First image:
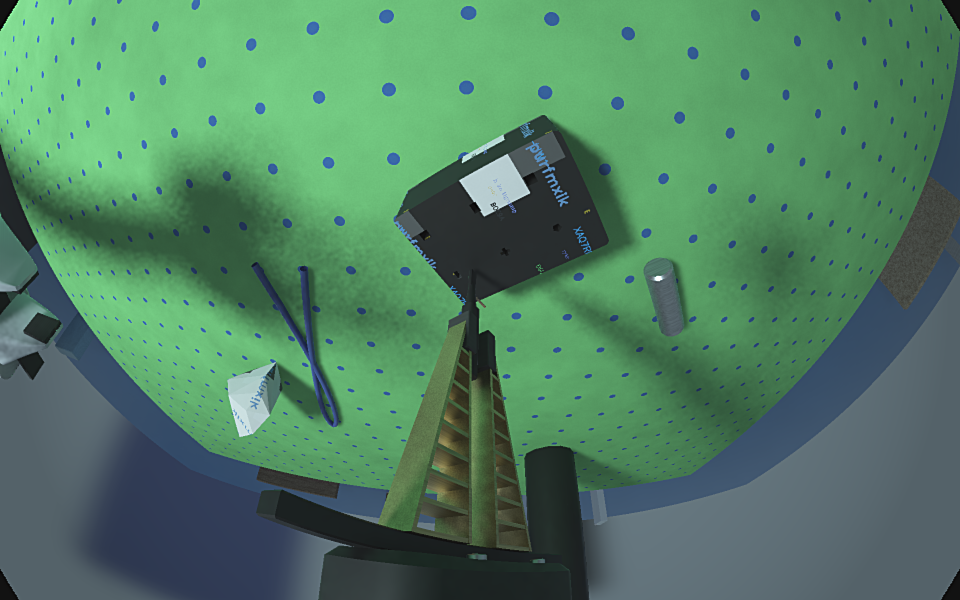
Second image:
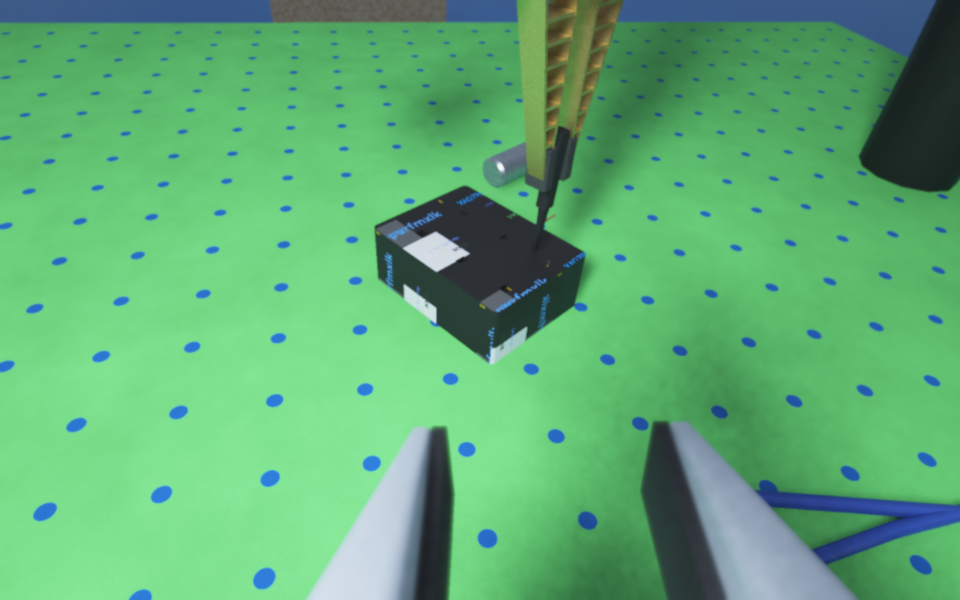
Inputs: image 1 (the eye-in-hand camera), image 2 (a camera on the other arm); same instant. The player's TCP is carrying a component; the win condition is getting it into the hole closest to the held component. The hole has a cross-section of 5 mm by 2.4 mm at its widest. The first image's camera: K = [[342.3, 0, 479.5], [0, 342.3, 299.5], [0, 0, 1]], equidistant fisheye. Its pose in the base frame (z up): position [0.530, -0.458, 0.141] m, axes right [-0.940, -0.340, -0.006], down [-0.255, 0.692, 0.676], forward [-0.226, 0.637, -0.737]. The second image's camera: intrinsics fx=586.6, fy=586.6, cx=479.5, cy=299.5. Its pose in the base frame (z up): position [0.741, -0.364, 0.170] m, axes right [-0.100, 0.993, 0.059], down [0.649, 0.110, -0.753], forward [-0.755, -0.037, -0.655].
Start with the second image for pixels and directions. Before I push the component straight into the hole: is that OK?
Not yet. Tilt the component's rear end 3 degrees to the left, pivoting on its tip. Turn it 3 degrees clockwise, as seen from its rear end. Move the component 6.9 mm to the right and 6.2 mm toward the viewer. Then slide it straight in.
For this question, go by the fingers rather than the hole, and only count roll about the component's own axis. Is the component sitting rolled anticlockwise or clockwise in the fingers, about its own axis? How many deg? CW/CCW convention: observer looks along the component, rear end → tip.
Can't tell exactly from this view: somewhere between 6 degrees clockwise and 23 degrees anticlockwise. A closer look or another angle would help.
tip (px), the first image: (472, 272)
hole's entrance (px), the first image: (457, 274)
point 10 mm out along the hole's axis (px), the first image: (456, 286)
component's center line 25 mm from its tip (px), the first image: (470, 305)
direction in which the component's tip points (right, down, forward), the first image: [0.02, -0.71, 0.70]
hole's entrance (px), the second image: (546, 263)
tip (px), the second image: (534, 250)
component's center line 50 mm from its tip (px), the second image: (554, 161)
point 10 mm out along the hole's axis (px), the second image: (549, 247)
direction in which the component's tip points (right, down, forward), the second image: [-0.12, 0.75, 0.65]
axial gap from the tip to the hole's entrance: 2.5 mm
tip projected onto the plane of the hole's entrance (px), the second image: (534, 254)
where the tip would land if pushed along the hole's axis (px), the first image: (472, 269)
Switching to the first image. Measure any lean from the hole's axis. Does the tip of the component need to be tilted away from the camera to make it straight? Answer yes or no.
yes
